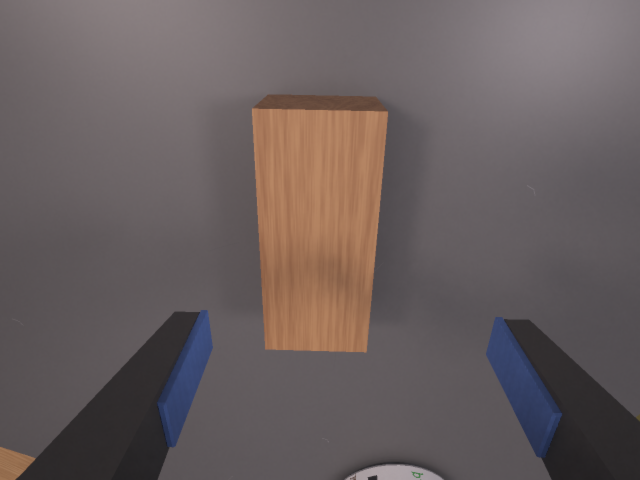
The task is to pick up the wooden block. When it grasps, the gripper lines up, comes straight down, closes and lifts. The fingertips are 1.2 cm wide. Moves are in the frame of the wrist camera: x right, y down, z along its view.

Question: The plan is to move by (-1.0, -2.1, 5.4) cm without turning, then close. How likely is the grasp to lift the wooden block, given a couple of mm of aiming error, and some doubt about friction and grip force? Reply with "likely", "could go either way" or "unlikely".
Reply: could go either way
